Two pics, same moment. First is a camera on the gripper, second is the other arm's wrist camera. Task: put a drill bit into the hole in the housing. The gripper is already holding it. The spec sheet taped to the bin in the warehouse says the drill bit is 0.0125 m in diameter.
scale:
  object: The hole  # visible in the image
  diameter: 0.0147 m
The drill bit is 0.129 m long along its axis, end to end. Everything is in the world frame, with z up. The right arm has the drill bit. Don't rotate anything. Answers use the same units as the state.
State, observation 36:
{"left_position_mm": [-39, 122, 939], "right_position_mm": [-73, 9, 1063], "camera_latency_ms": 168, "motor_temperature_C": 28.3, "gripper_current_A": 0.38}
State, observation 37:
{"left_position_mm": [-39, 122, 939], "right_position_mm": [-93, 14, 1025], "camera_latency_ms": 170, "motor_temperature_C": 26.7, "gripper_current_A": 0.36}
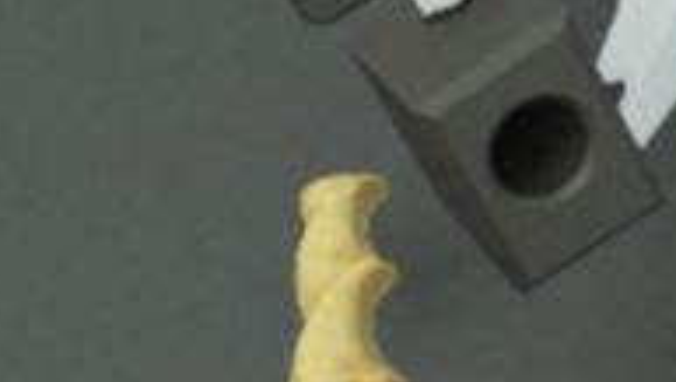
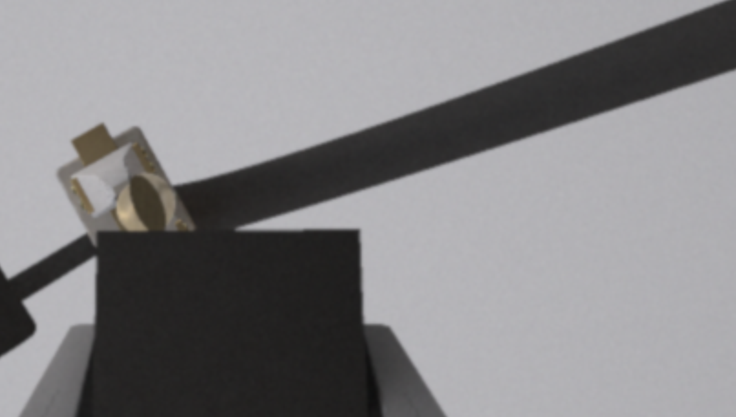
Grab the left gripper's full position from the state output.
[-39, 122, 939]
